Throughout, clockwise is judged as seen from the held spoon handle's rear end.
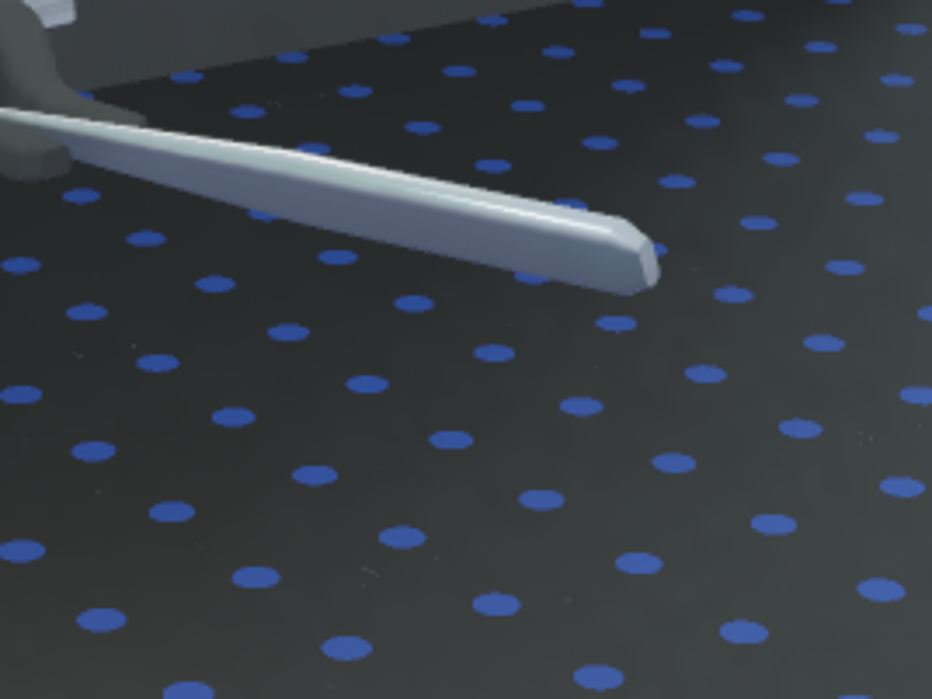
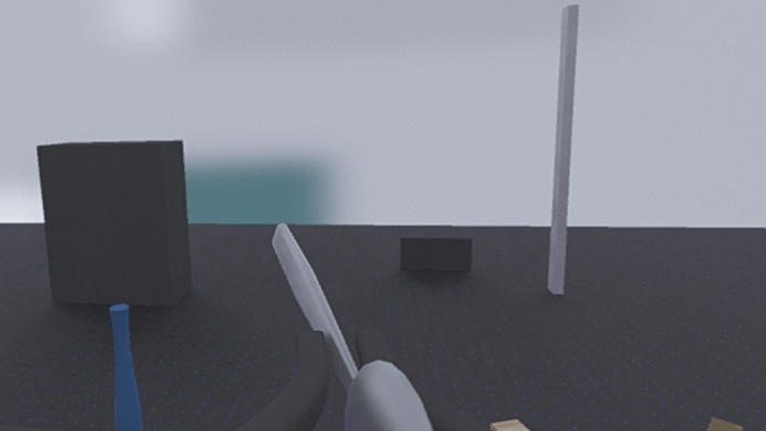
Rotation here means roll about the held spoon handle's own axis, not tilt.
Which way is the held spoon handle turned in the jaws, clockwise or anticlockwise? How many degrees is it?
19.1° clockwise
